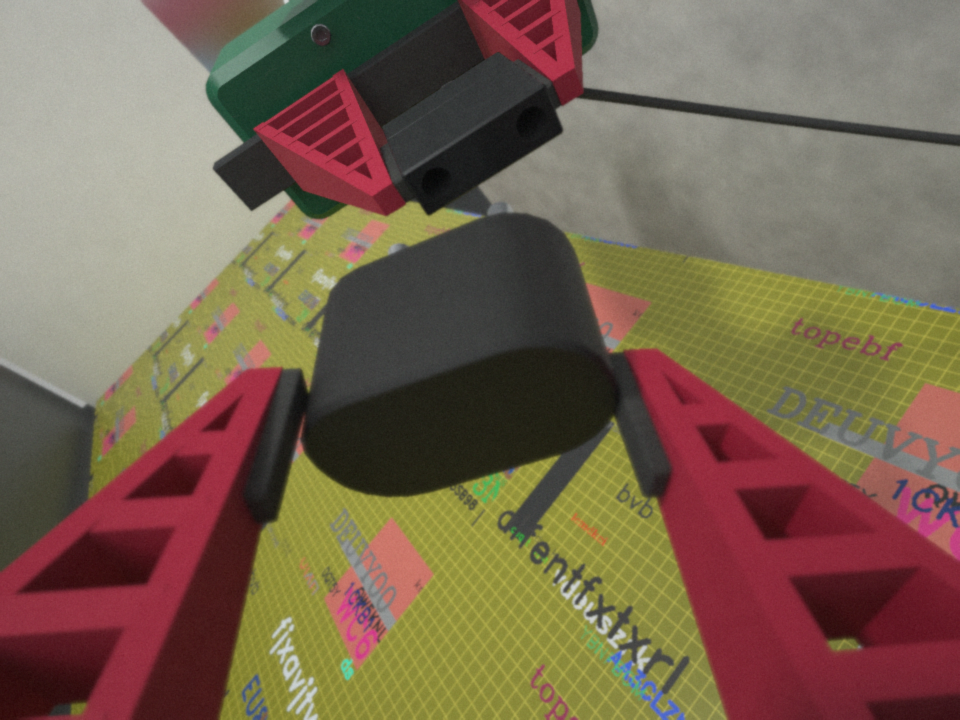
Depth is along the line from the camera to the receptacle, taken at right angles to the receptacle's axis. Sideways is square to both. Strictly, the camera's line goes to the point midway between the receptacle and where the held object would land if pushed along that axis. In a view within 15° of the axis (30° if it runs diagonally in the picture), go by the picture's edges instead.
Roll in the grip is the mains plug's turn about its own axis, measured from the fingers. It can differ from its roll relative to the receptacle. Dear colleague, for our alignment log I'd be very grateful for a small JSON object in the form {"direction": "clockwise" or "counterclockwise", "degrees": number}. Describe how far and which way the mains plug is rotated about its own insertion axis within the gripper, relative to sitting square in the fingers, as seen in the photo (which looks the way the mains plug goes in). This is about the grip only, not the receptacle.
{"direction": "counterclockwise", "degrees": 23}

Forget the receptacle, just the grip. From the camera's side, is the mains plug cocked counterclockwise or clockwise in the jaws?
counterclockwise

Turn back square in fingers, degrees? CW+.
+23°

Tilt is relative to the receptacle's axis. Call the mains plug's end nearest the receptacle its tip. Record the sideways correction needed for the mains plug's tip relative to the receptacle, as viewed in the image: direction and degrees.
Left, 13°

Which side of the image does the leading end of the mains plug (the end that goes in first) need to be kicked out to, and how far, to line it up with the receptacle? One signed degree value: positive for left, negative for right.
13°

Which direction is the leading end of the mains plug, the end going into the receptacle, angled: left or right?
right

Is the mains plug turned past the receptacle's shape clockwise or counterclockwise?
clockwise

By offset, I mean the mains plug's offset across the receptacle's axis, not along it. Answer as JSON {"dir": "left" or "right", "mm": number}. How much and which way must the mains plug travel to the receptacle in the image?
{"dir": "right", "mm": 12.1}

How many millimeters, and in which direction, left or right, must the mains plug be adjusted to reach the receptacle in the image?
12.1 mm, right

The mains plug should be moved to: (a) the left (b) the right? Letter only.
b

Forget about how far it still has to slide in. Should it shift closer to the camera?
Yes

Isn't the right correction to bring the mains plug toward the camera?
Yes

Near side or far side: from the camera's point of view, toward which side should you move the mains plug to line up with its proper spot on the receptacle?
Near side
